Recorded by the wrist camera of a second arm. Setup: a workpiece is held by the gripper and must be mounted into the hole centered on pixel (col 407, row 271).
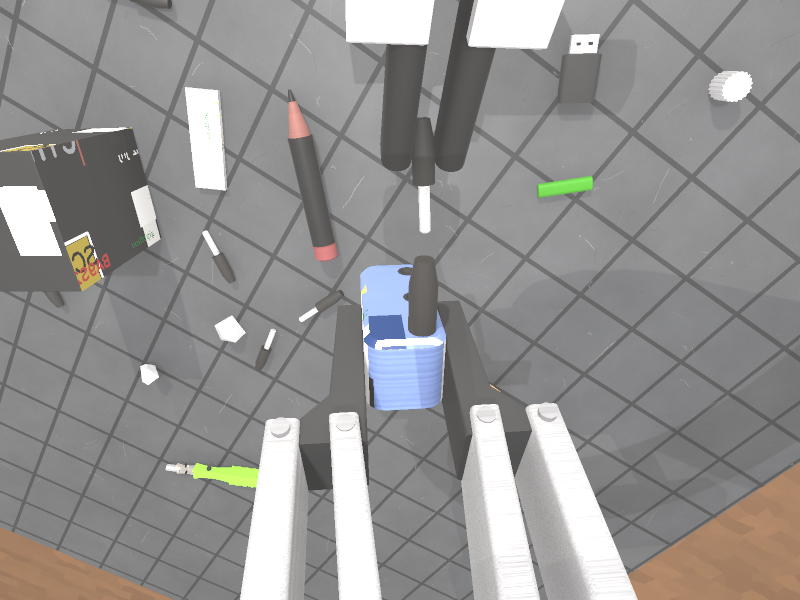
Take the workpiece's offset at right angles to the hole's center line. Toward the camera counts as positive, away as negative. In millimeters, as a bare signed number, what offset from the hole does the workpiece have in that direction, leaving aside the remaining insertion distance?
-13.7
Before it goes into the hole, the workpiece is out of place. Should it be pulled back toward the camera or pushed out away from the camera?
Pulled back
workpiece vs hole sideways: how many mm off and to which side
6.1 mm, right
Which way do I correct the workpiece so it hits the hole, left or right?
left
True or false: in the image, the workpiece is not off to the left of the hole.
True
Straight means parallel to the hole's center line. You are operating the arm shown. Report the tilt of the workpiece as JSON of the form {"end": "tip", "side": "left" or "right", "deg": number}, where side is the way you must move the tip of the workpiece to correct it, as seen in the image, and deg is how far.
{"end": "tip", "side": "left", "deg": 3}
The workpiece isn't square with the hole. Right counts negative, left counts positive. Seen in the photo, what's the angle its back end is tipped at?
3°
